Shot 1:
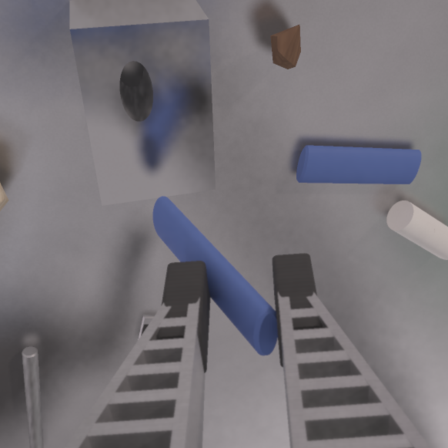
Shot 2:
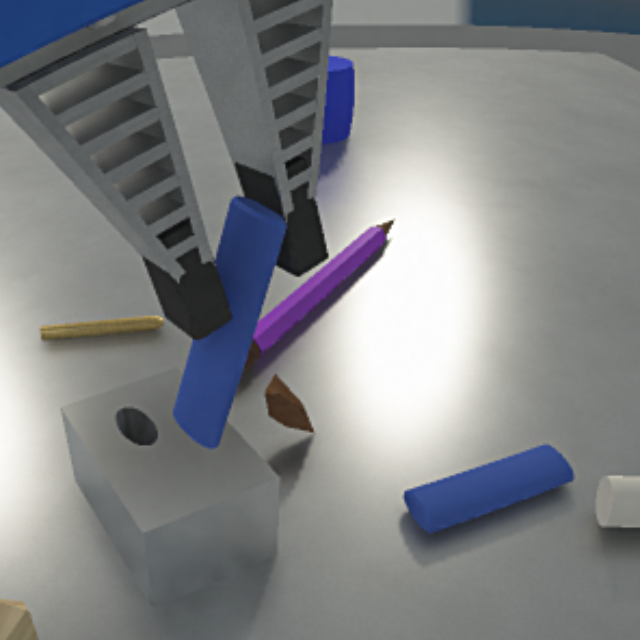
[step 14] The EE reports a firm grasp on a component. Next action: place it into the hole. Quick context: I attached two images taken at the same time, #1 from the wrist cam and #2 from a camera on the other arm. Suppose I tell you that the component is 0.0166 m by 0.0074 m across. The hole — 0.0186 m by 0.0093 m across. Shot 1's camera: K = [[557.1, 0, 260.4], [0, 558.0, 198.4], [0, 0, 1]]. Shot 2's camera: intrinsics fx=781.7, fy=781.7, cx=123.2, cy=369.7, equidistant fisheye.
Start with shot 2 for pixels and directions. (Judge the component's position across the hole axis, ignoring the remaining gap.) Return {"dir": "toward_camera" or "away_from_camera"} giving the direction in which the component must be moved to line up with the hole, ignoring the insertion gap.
{"dir": "away_from_camera"}
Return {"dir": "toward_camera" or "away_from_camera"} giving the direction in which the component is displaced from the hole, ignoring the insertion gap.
{"dir": "toward_camera"}
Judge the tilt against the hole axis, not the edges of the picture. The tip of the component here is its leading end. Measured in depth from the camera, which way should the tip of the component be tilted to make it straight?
Away from the camera
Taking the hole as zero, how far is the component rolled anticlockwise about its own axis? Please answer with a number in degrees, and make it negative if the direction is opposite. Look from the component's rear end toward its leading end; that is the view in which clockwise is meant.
4
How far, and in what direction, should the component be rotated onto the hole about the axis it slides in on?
4 degrees clockwise
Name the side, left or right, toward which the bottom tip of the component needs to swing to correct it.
right
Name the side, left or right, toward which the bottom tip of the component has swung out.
left
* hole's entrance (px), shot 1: (136, 92)
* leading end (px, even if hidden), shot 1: (163, 217)
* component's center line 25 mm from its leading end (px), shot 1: (206, 265)
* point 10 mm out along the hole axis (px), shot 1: (140, 106)
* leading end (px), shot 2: (194, 430)
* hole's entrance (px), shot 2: (136, 426)
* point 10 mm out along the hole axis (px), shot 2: (132, 396)
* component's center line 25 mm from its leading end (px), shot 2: (223, 332)
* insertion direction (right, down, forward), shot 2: [0.11, 0.82, 0.56]
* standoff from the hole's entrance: 1.91 cm
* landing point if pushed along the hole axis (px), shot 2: (198, 492)
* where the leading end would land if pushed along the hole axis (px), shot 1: (155, 183)
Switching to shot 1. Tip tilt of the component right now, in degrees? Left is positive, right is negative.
+19°
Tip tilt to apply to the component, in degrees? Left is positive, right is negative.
-19°
